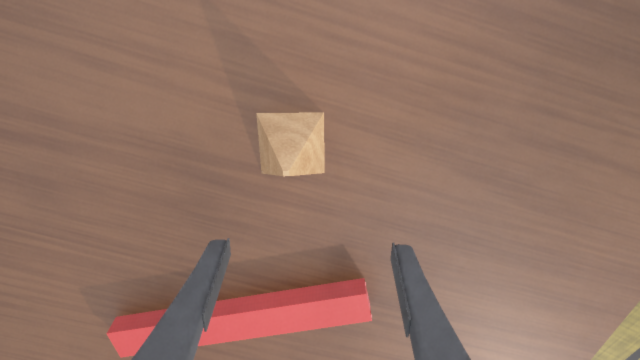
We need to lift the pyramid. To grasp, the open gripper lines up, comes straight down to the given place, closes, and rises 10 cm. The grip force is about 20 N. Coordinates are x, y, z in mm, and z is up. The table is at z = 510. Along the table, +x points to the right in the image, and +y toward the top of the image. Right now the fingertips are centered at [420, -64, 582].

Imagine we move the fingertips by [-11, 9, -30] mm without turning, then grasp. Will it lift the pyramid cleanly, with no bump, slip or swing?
No.

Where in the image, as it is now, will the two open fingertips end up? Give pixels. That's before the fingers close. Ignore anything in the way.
[215, 186] and [357, 190]

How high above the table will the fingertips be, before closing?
42 mm

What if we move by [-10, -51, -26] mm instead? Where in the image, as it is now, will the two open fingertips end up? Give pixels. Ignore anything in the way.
[228, 301] and [354, 305]

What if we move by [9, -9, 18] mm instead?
[247, 299] and [421, 303]
